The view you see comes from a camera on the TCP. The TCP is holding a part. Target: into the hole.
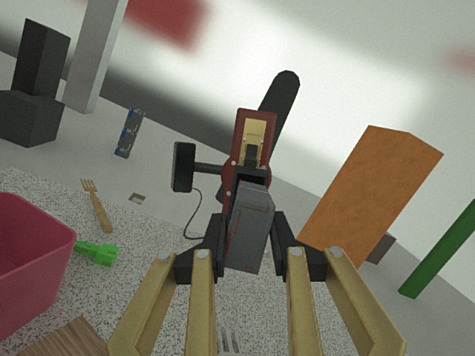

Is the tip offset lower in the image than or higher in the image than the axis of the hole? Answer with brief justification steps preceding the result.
Tip at [246, 206], hole at [247, 199]
Gap along the axis ≈ 11.2 mm
Pushed straight in, it lands at [246, 202]
Its miss has a component of 3.3 px down in the image
Scale that way ≈ 1.35 px/mm
Offset = 3.3 / 1.35 = 2.4 mm
Answer: Lower
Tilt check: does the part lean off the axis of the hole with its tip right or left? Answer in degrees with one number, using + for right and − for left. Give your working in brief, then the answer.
Tip at [246, 206]
50 mm back along its center line: [247, 234]
If it were straight, that would be at [246, 234]
The difference has a component of 1.6 px right
At about 2.14 px/mm, that's 1.6 / 2.14 = 0.7 mm
Its rear end leans asin(0.7 / 50) = 1° that way, so its tip points left
Answer: -1
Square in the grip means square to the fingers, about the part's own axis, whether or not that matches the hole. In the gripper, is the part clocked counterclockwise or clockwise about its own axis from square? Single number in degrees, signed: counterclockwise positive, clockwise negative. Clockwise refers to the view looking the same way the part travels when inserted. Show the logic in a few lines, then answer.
Across its tip, its midline runs from [235, 204] to [258, 209]
Square in the fingers, that would run from [235, 207] to [258, 206]
So it's rolled about 16° clockwise
Answer: -16
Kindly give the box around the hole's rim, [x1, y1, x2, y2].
[229, 172, 265, 225]
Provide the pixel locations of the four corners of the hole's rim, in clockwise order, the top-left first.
[237, 172], [265, 177], [257, 225], [229, 221]
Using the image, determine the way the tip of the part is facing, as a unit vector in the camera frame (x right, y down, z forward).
[0.03, -0.14, 0.99]
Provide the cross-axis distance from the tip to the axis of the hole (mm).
2.4
